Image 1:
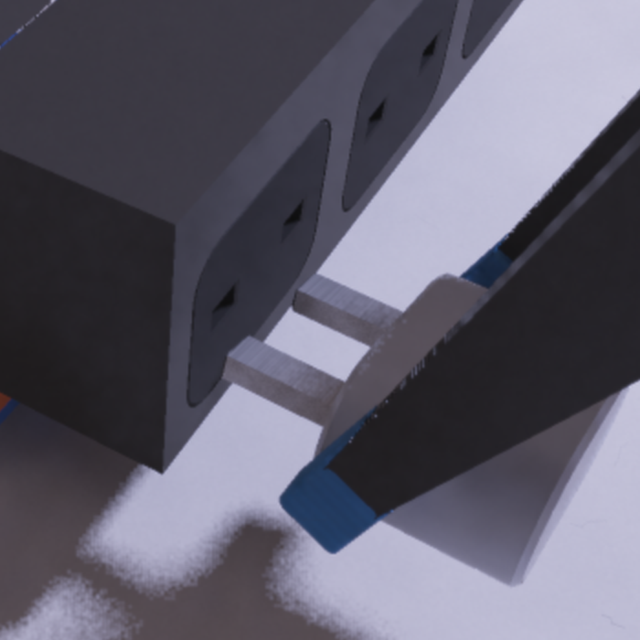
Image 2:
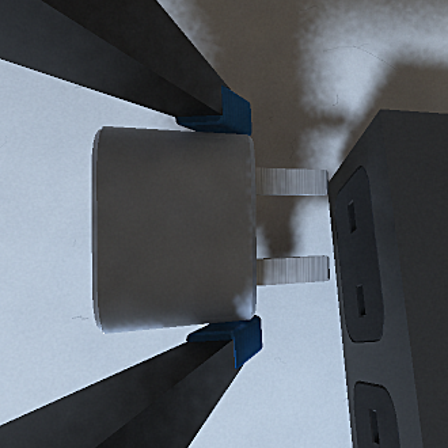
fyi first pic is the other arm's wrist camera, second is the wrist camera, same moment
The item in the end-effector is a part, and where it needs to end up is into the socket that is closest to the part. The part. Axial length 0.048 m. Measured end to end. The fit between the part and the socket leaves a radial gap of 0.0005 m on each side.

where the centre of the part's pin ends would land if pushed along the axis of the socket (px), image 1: [230, 304]
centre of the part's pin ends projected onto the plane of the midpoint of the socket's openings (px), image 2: [351, 224]
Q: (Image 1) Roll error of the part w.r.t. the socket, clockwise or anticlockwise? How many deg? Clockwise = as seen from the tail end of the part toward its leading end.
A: 13° clockwise
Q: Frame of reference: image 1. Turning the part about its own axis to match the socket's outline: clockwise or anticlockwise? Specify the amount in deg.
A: 13° anticlockwise
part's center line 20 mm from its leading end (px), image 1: [391, 379]
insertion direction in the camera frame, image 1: [-0.84, -0.40, 0.36]
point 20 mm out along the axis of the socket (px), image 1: [380, 315]
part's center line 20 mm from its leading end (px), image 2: [244, 226]
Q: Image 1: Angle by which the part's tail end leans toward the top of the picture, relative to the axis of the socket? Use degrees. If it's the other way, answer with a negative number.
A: -1
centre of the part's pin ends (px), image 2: [327, 225]
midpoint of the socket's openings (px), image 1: [260, 264]
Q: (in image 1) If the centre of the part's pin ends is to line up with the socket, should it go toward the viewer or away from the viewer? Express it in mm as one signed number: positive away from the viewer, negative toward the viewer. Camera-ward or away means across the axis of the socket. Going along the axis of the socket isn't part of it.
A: 5.5
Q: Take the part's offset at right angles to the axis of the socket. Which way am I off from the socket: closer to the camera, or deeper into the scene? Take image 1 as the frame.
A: Closer to the camera.
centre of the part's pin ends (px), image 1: [268, 321]
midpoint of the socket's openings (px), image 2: [356, 257]
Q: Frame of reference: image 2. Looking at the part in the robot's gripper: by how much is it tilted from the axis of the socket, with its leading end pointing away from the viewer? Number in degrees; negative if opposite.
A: 0
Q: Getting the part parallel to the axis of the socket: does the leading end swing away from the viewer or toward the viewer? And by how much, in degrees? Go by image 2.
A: 0°
